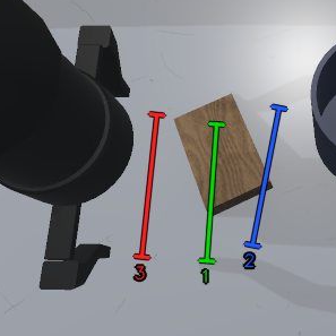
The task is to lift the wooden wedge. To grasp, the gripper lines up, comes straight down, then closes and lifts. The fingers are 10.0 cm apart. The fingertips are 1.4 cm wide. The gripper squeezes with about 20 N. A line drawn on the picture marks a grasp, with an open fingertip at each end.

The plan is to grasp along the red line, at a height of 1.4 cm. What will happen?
The fingers miss it, and close on air.
